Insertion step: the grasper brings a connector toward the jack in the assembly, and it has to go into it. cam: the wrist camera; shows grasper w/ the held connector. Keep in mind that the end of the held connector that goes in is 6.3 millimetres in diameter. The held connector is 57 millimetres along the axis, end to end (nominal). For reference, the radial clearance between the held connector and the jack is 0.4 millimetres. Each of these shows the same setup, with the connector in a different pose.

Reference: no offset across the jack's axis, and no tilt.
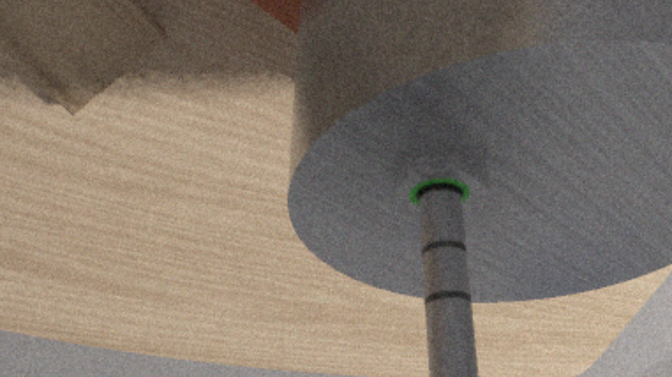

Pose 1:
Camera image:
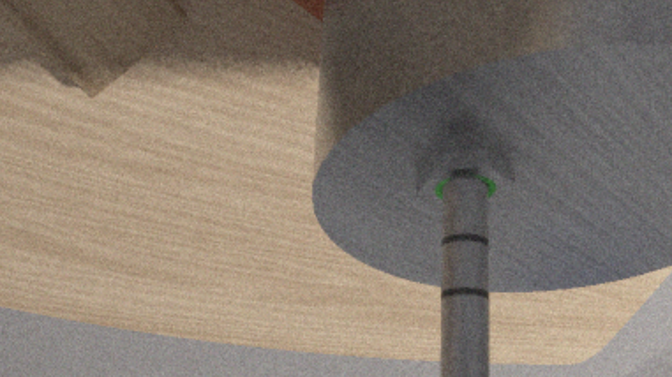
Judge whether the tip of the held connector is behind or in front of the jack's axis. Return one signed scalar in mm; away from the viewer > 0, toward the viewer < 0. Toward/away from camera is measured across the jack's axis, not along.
-4.0
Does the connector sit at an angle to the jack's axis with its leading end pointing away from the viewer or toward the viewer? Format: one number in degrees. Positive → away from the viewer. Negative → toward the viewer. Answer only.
-4.3
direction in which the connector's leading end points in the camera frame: [0.01, -0.84, 0.54]

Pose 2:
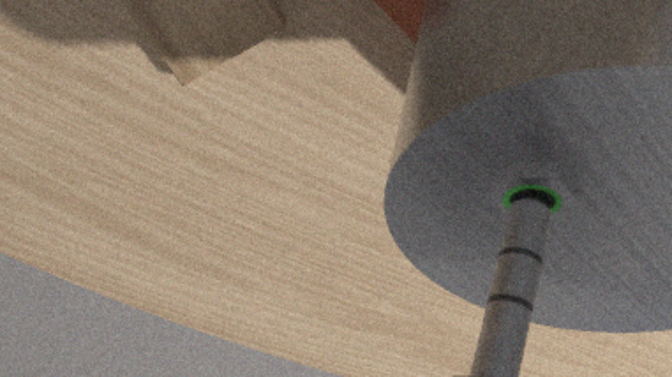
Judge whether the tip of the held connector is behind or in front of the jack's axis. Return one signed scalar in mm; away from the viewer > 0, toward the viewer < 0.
-1.9
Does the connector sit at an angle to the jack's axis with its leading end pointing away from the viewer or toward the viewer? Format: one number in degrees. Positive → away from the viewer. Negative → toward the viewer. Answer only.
-0.1
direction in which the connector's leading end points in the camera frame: [0.23, -0.72, 0.66]

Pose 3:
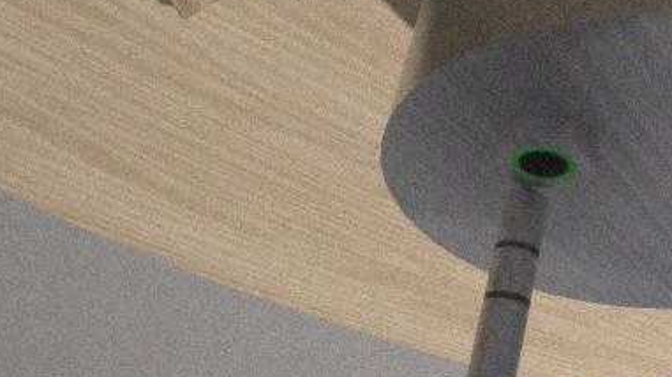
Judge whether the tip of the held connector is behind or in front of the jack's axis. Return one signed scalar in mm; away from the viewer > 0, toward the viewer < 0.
8.5
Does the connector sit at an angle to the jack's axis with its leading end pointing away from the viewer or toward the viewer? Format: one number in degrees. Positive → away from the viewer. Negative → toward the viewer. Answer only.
-1.3
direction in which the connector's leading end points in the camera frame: [0.21, -0.78, 0.59]

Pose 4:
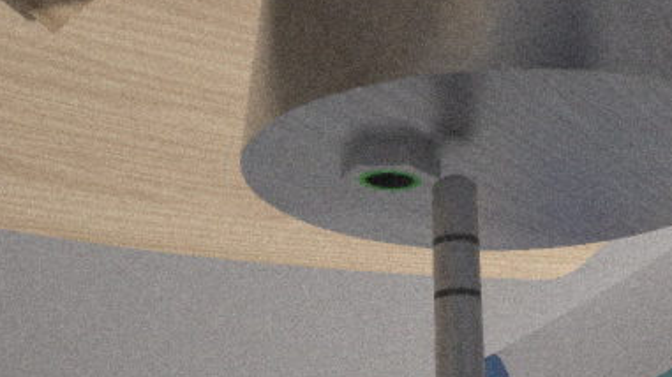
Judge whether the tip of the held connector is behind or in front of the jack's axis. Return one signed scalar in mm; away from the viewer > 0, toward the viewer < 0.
-1.3
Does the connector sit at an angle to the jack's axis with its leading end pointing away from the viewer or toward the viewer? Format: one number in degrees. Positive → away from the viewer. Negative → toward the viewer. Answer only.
4.9
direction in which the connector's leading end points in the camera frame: [-0.03, -0.84, 0.53]

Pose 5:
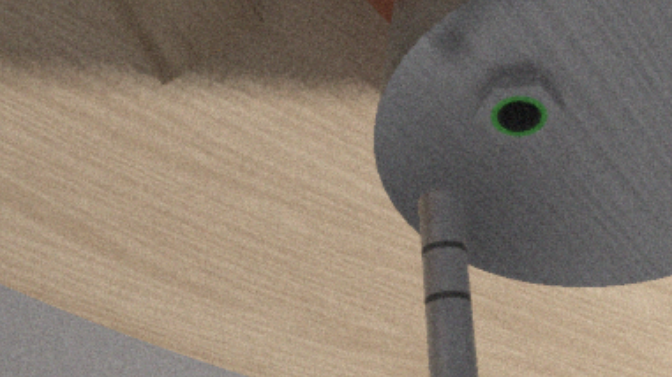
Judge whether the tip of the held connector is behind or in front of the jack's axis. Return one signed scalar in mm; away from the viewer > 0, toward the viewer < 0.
1.8
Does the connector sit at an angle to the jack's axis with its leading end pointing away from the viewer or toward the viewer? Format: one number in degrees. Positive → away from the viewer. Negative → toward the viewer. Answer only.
-10.1
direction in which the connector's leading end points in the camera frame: [-0.08, -0.78, 0.63]

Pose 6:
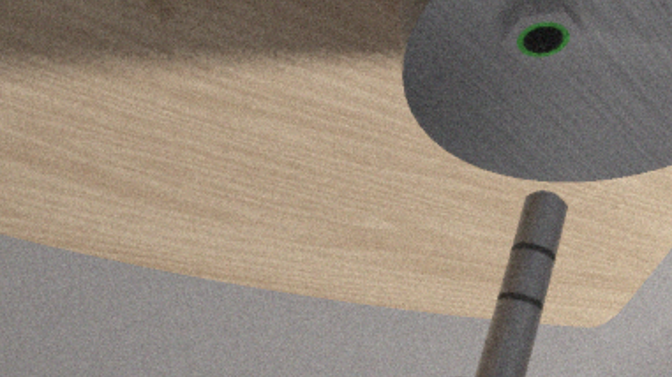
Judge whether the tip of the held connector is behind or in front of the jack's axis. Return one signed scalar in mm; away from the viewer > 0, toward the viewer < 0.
-1.0
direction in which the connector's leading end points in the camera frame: [0.28, -0.76, 0.58]
